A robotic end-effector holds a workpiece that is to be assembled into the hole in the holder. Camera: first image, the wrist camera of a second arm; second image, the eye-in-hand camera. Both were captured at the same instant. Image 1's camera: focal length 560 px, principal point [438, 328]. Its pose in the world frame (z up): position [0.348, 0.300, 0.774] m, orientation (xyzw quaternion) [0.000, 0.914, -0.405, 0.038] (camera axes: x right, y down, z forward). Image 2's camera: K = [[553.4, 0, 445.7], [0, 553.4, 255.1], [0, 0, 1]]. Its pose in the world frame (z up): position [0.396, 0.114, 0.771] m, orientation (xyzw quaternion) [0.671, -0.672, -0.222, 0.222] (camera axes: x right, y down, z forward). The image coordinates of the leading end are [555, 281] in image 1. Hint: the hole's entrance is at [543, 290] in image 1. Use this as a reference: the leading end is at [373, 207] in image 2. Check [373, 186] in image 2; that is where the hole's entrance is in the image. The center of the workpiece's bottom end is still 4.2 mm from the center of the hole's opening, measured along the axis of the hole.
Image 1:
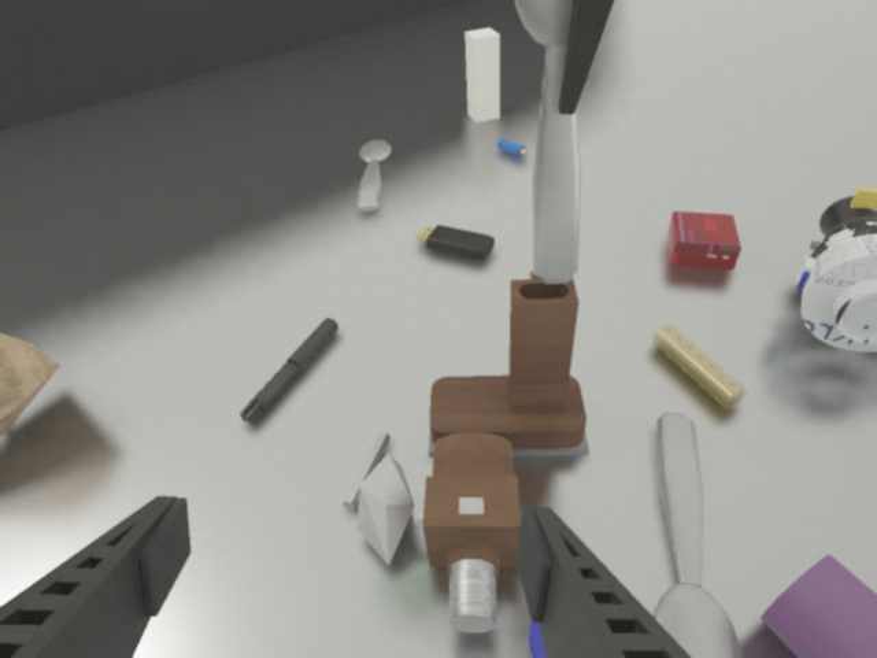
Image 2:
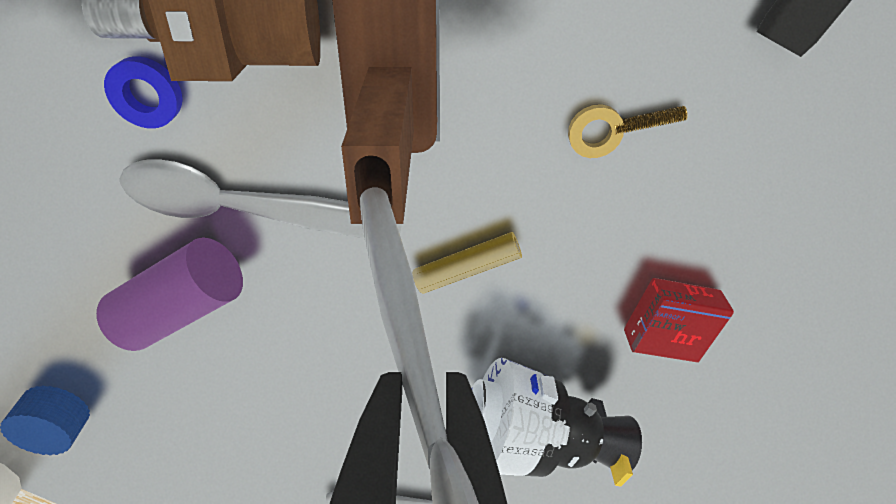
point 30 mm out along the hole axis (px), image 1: [548, 221]
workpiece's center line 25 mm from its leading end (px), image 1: [556, 215]
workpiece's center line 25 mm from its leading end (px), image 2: [387, 260]
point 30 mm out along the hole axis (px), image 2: [359, 253]
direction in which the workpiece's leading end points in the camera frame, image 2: [-0.23, -0.56, 0.80]
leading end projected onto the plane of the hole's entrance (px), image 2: [375, 199]
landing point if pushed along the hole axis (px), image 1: [554, 290]
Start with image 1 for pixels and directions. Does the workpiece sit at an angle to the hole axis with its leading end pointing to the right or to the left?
right
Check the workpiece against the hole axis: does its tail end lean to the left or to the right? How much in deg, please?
4 deg left
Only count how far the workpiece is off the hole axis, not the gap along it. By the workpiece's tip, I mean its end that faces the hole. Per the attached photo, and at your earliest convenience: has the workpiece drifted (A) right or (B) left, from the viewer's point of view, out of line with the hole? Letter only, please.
A
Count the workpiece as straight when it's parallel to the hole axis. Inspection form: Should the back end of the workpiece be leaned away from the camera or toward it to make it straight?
The back end should be leaned 13° toward the camera.
